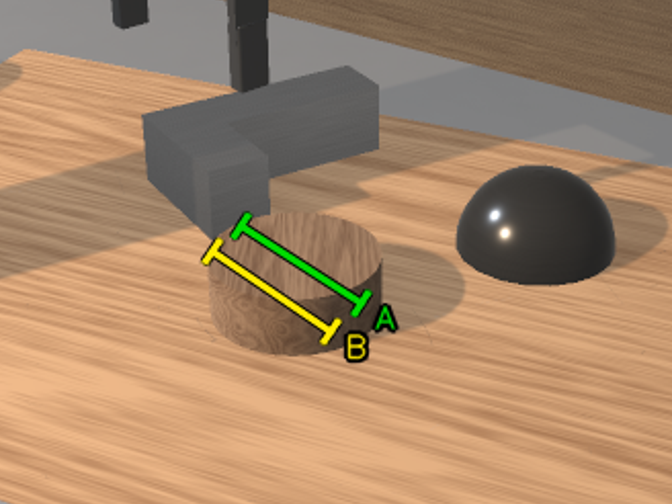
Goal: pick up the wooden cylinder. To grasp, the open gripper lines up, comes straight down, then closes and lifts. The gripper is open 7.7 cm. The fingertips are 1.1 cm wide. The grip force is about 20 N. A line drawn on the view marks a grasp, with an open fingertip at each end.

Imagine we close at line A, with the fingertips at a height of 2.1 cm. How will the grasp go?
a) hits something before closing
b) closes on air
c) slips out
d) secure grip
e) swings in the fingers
d
